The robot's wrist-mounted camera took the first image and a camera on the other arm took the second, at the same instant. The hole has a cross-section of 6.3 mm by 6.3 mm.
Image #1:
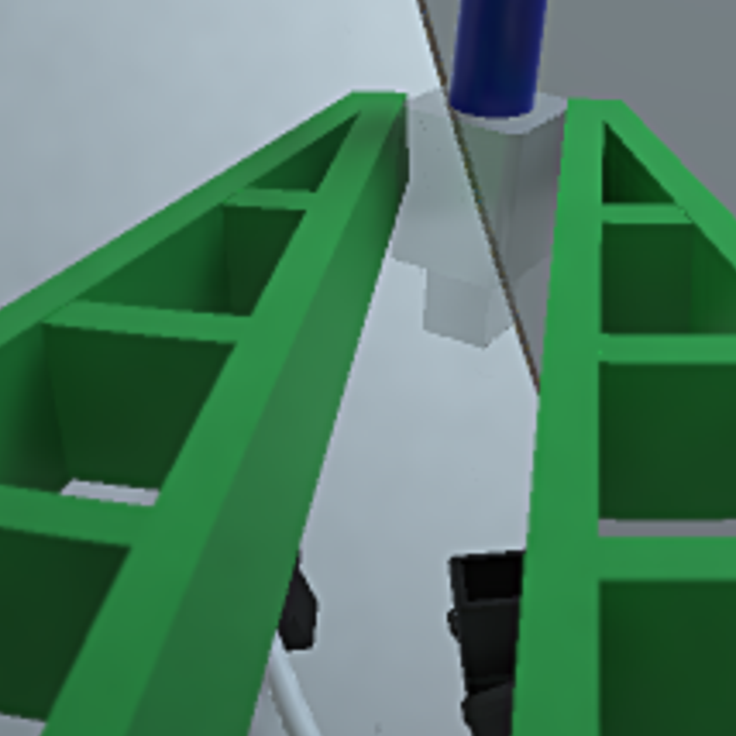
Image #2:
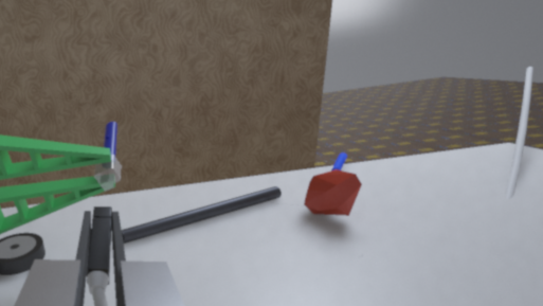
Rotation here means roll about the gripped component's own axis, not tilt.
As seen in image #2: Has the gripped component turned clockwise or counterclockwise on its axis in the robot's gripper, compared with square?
counterclockwise
